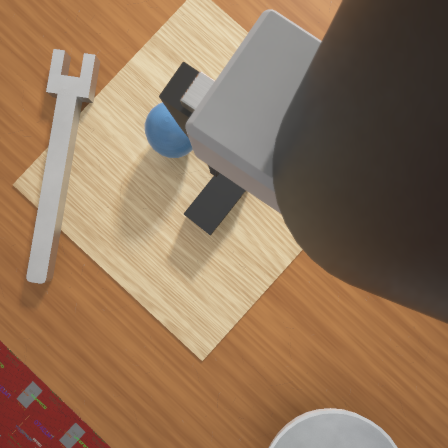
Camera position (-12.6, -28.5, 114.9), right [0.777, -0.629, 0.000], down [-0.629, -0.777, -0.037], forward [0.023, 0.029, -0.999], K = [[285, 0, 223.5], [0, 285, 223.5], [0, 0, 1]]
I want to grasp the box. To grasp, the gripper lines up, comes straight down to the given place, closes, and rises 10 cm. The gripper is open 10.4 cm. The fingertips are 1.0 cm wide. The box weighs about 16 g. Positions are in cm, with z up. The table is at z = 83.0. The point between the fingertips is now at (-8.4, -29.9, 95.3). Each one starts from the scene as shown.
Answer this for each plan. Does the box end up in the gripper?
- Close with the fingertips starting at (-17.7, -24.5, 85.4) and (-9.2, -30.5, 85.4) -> No.
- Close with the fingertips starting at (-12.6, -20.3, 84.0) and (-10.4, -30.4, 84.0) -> Yes.
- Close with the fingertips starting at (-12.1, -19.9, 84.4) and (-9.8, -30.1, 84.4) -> Yes.
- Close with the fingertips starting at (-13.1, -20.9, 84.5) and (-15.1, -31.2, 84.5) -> No.
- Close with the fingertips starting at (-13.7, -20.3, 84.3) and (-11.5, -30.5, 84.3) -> Yes.
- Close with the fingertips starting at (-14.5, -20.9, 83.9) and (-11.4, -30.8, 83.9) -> Yes.
